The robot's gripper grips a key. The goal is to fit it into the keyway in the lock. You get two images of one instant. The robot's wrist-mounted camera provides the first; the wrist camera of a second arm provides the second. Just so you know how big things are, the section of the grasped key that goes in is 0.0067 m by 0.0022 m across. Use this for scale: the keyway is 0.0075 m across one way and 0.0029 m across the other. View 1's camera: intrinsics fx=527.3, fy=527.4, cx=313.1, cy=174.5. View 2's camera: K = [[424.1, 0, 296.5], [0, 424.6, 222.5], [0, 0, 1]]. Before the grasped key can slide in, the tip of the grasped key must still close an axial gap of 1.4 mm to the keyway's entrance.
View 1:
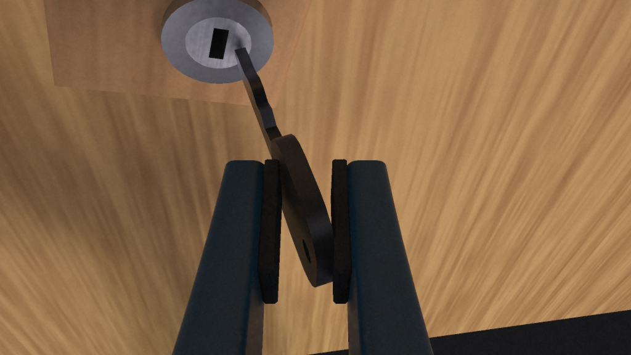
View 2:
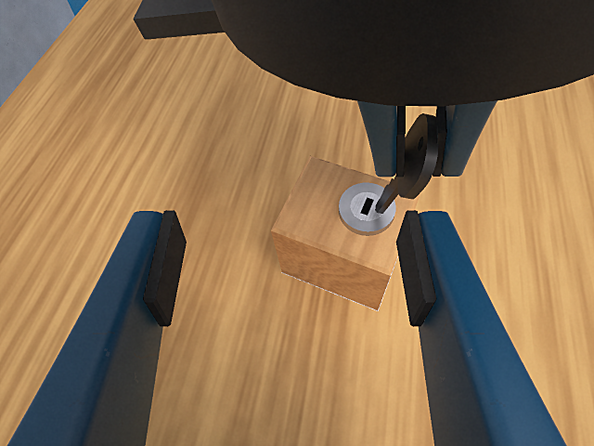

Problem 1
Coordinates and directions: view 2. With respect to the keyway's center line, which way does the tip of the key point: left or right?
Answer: left

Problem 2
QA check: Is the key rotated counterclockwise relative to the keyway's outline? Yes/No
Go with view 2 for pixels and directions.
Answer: Yes

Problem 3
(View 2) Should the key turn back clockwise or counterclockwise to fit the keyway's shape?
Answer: clockwise

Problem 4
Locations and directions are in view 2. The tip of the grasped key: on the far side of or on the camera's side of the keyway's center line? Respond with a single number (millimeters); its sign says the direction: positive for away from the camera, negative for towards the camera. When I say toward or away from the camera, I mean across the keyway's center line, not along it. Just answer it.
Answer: -0.9

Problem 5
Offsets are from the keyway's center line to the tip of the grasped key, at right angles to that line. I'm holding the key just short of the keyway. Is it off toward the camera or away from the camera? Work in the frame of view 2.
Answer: It's off toward the camera.

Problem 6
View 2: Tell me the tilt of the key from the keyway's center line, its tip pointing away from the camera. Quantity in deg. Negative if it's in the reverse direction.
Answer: 2
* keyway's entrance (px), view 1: [218, 44]
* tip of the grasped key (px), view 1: [240, 52]
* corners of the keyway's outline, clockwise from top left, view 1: [213, 27], [229, 30], [223, 59], [208, 57]
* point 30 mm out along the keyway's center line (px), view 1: [224, 168]
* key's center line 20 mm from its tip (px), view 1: [270, 130]
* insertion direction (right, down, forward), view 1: [-0.13, -0.81, 0.56]
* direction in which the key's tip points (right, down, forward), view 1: [-0.34, -0.81, 0.48]
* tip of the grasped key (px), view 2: [378, 208]
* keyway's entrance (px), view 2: [367, 206]
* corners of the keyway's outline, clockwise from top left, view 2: [366, 197], [374, 199], [367, 215], [360, 213]
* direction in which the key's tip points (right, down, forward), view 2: [-0.13, 0.38, 0.92]
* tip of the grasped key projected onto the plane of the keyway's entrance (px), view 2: [377, 210]
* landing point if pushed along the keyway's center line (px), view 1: [240, 47]

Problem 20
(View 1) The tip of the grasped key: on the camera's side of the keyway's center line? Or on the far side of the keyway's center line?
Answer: far side
